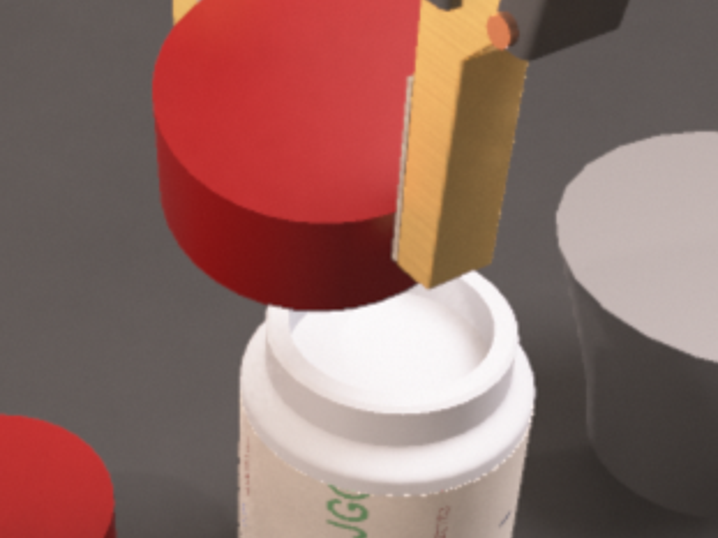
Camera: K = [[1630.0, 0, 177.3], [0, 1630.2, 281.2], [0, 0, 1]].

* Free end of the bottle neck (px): [391, 321]
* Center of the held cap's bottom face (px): [316, 181]
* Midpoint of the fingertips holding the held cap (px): [320, 155]
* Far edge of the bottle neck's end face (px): [394, 246]
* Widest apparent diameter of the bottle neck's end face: 242 px
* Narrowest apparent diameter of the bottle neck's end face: 158 px
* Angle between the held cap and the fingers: 16°
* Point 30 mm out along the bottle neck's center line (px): [402, 197]
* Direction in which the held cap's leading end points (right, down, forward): [0.04, 0.55, 0.83]
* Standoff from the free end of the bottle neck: 40.5 mm
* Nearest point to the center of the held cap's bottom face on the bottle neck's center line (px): [406, 150]
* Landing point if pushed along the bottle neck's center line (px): [308, 353]
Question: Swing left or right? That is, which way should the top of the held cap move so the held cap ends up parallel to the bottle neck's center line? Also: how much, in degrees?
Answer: 1° left
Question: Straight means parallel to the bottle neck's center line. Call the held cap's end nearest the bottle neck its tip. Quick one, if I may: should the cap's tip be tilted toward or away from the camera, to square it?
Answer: Toward
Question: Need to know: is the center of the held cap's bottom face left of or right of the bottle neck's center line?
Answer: Left
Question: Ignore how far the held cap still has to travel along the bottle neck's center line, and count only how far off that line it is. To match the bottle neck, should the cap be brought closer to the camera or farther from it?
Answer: Farther
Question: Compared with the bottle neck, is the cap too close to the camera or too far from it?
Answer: Too close
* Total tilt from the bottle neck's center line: 16°
